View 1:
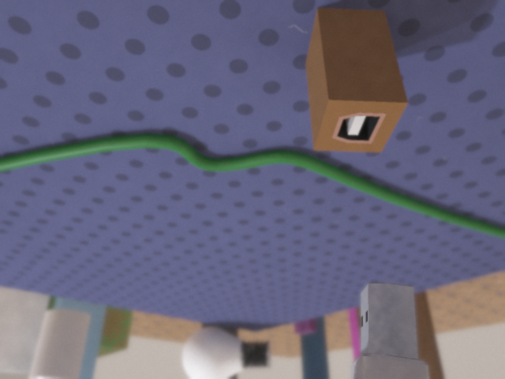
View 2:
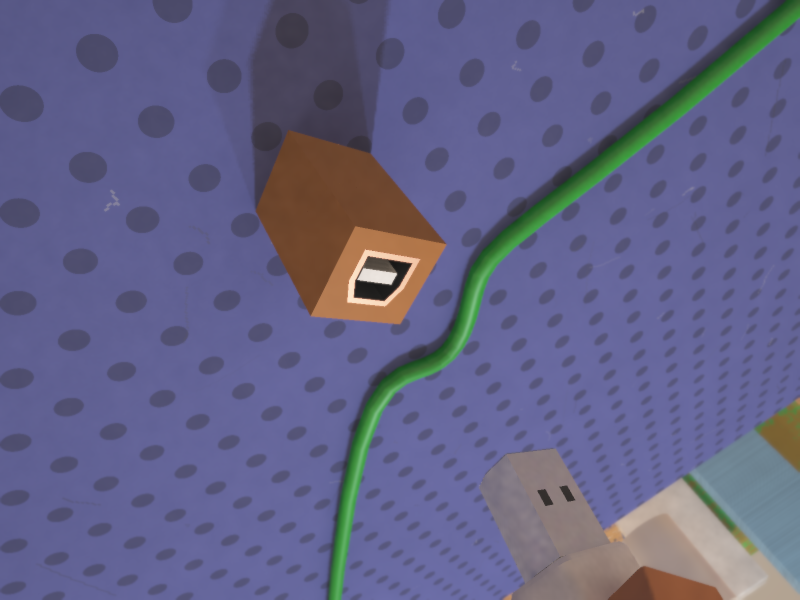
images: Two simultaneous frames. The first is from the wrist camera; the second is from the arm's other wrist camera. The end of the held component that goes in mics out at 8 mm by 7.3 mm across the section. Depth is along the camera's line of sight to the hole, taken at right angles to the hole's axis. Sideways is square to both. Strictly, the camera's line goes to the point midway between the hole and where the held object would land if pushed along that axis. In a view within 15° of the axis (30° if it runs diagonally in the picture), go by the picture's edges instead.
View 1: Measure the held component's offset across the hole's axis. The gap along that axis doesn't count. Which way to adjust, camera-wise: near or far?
Near.
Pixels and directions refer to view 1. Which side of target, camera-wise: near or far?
Far.
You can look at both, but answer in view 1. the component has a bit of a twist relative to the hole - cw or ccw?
ccw
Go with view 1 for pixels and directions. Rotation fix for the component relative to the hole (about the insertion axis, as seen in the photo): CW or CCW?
CW
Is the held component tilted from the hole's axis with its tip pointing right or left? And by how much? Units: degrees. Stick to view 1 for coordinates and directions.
right, 8 deg
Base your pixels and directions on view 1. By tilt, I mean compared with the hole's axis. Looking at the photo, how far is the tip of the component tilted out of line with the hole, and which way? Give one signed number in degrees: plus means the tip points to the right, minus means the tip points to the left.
8°
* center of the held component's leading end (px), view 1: (385, 289)
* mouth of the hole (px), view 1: (357, 128)
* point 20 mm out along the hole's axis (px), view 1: (370, 208)
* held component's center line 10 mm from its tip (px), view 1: (386, 348)
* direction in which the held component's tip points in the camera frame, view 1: [0.14, -0.85, 0.50]
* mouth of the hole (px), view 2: (379, 279)
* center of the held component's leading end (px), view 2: (512, 466)
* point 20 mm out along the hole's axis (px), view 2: (441, 371)
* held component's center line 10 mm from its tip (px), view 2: (556, 549)
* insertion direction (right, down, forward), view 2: [-0.43, -0.63, 0.65]
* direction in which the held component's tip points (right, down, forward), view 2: [-0.36, -0.73, 0.58]
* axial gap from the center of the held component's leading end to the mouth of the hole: 36 mm
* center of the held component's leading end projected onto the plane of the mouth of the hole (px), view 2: (383, 277)
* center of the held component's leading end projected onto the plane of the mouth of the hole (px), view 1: (358, 129)
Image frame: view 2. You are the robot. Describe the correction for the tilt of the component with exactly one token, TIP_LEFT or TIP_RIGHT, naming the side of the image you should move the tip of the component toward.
TIP_LEFT
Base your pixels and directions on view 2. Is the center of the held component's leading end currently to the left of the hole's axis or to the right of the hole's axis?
right
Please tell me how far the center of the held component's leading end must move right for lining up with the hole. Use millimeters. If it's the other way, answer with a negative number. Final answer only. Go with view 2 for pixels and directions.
-1
